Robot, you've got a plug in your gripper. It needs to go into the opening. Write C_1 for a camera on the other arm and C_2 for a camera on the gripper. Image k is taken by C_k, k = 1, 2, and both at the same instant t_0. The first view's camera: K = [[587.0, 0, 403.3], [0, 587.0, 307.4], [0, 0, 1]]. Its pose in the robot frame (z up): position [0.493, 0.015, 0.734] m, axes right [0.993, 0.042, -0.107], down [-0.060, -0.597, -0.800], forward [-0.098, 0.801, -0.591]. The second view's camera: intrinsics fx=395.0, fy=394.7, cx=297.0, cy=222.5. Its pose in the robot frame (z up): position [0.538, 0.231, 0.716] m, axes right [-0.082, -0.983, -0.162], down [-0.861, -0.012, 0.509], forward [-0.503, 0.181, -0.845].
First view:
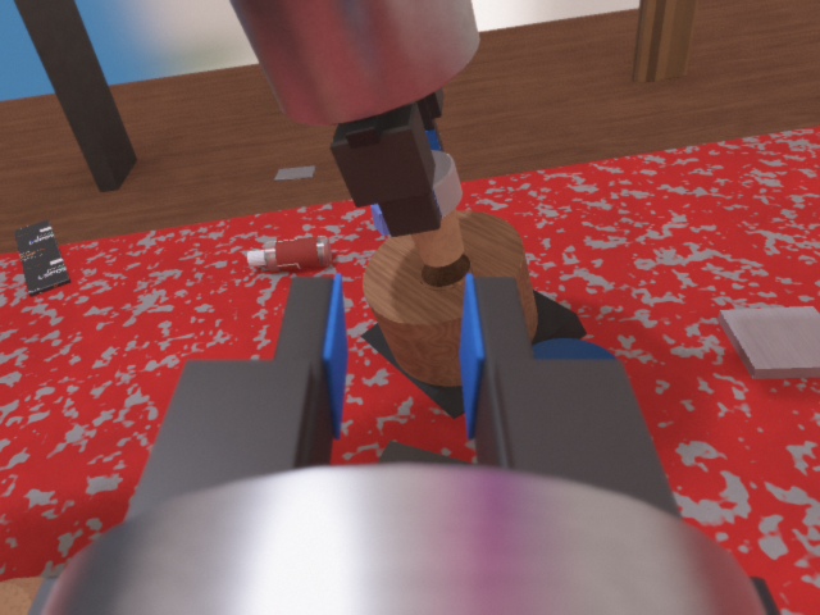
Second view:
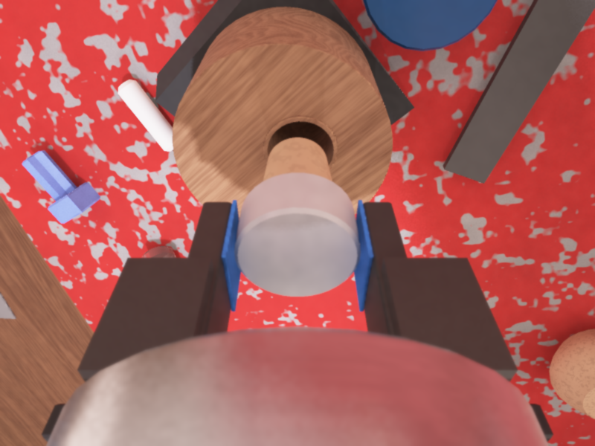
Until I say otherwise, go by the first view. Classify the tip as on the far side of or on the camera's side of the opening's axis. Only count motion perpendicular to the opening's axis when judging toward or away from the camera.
far side
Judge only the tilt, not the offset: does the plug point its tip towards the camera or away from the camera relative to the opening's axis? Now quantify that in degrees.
0°
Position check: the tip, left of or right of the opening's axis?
right
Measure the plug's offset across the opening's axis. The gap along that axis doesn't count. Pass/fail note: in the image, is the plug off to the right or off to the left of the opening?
Off to the right
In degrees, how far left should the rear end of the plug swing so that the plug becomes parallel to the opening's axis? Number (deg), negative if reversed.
0
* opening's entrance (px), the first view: (445, 268)
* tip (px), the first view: (442, 251)
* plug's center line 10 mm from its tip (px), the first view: (437, 236)
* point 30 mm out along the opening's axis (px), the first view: (429, 221)
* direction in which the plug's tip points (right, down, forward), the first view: [0.29, 0.68, 0.67]
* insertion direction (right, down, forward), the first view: [0.29, 0.68, 0.67]
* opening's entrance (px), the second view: (300, 151)
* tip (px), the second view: (297, 164)
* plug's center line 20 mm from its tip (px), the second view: (297, 198)
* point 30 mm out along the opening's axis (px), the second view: (301, 201)
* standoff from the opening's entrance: 0.99 cm
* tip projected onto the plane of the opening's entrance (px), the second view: (297, 149)
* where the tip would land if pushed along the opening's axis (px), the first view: (447, 267)
